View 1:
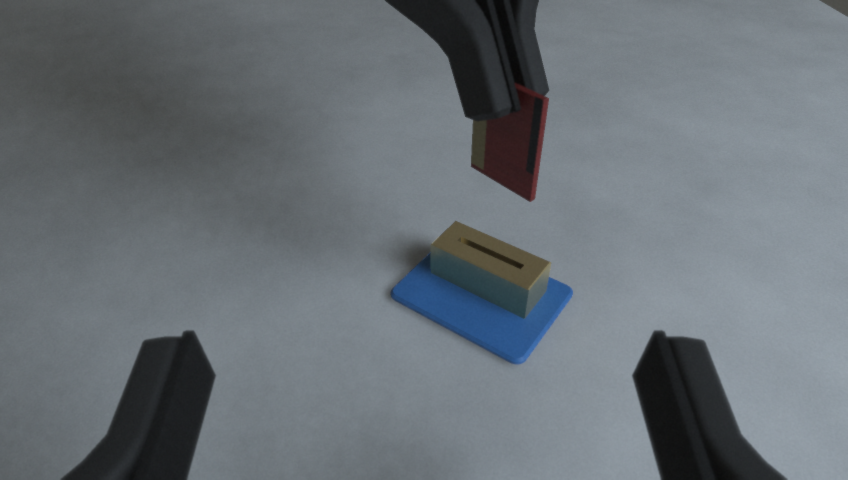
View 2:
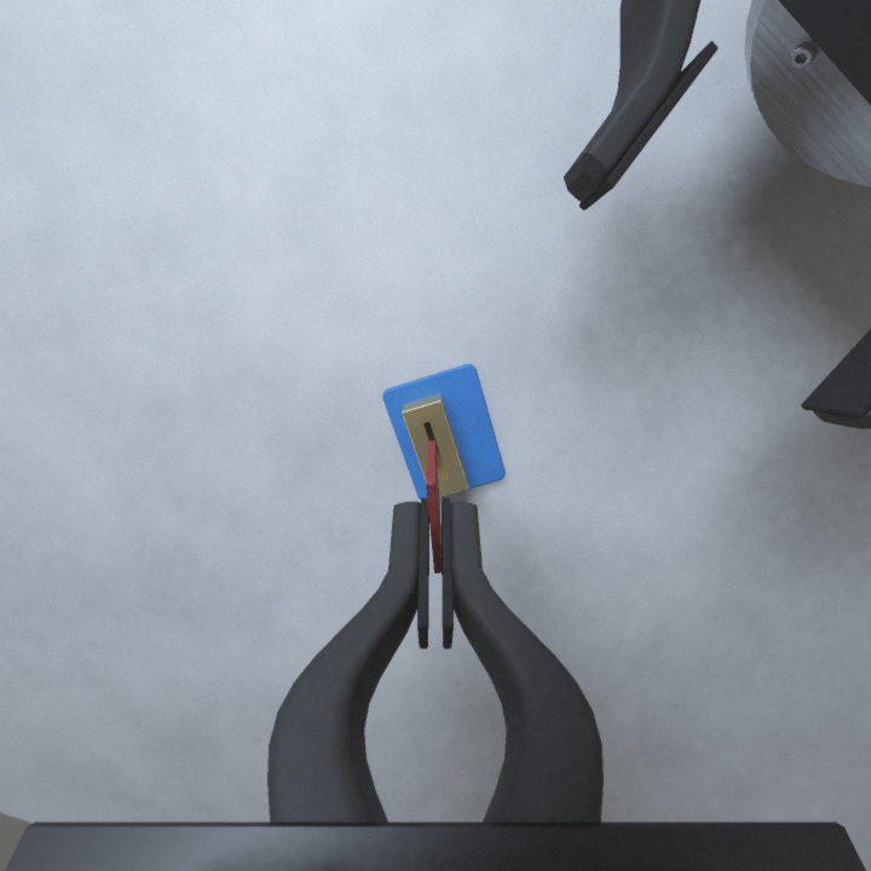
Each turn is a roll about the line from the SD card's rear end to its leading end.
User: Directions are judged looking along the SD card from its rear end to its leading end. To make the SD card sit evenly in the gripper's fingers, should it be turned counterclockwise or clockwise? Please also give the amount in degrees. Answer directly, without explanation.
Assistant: Clockwise, 4 deg
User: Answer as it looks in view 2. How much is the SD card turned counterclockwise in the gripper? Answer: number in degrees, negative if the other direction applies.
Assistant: 4
